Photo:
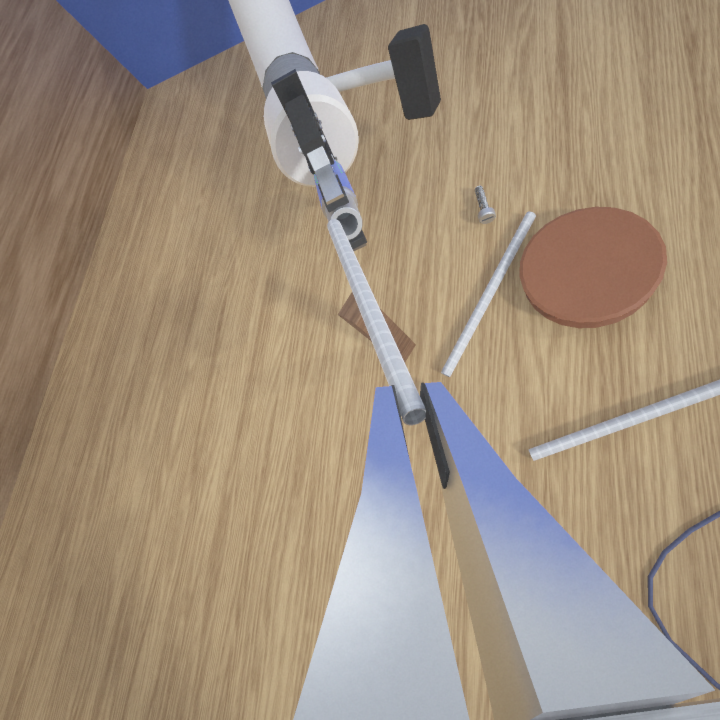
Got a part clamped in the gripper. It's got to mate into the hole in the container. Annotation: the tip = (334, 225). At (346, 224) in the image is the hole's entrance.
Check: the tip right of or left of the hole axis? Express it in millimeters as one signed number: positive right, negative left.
-8
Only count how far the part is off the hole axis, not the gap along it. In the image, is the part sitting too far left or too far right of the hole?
Left
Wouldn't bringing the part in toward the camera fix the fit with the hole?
No
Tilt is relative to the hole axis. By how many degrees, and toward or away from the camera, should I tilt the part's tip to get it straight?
2 degrees, away from the camera.
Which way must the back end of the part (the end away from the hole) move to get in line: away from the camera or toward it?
Toward it
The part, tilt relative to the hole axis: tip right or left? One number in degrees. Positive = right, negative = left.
-3
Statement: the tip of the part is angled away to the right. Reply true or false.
false
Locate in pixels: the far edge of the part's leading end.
(336, 232)
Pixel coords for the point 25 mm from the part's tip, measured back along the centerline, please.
(341, 243)
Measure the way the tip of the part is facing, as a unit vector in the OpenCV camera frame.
[-0.23, -0.66, 0.72]
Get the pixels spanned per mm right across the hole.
1.5
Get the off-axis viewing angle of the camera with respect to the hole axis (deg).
23
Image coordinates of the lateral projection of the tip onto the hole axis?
(350, 235)
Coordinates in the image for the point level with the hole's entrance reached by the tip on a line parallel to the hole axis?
(330, 214)
